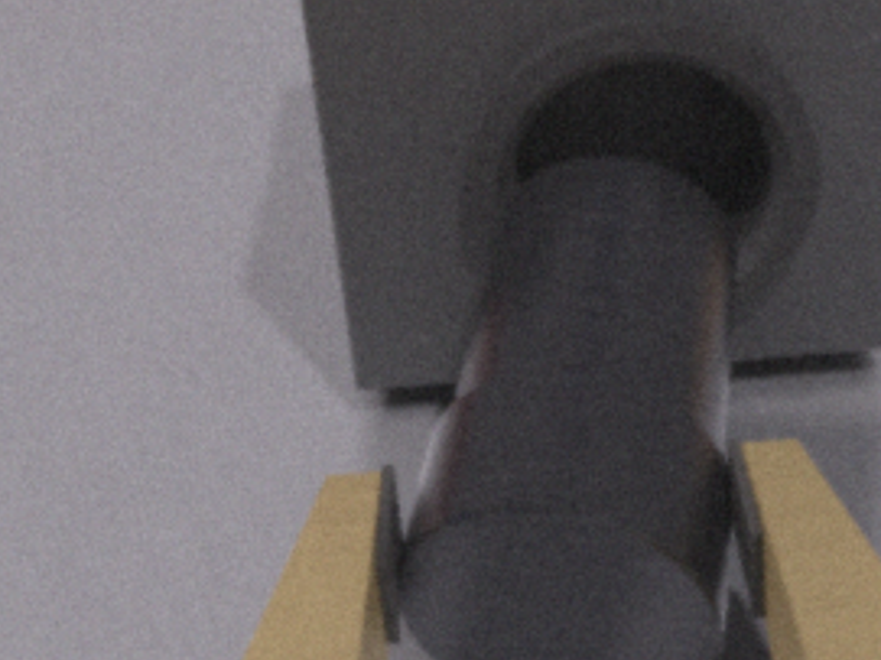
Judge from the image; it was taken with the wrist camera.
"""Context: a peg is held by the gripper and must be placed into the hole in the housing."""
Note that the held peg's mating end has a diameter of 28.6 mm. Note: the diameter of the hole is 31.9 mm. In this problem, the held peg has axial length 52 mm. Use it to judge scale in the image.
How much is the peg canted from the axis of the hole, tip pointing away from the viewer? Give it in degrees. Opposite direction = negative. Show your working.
Tip at [616, 250]
50 mm back along its center line: [557, 603]
If it were straight, that would be at [663, 522]
The difference has a component of 78.3 px away from the viewer
At about 8.66 px/mm, that's 78.3 / 8.66 = 9.0 mm
Its tail end leans asin(9.0 / 50) = 10° that way, so its tip points toward the viewer
=> -10
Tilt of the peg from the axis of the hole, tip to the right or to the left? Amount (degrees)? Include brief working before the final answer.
Tip at [616, 250]
50 mm back along its center line: [557, 603]
If it were straight, that would be at [663, 522]
The difference has a component of 122.1 px to the left
At about 10.74 px/mm, that's 122.1 / 10.74 = 11.4 mm
Its tail end leans asin(11.4 / 50) = 13° that way, so its tip points to the right
=> 13° right
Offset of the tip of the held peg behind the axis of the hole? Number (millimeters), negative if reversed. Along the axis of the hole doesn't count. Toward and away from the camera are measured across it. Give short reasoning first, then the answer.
Tip at [616, 250], hole at [643, 187]
Gap along the axis ≈ 5.9 mm
Pushed straight in, it lands at [612, 226]
Its miss has a component of 32.6 px away from the viewer
Scale that way ≈ 7.28 px/mm
Offset = 32.6 / 7.28 = 4.5 mm
=> 4.5
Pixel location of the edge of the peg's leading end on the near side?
[592, 157]
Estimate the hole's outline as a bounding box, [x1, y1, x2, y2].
[512, 67, 774, 301]
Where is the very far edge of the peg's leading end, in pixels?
[639, 337]
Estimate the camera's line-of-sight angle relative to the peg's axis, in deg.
43
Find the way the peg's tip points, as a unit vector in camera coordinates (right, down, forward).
[0.19, -0.58, 0.79]
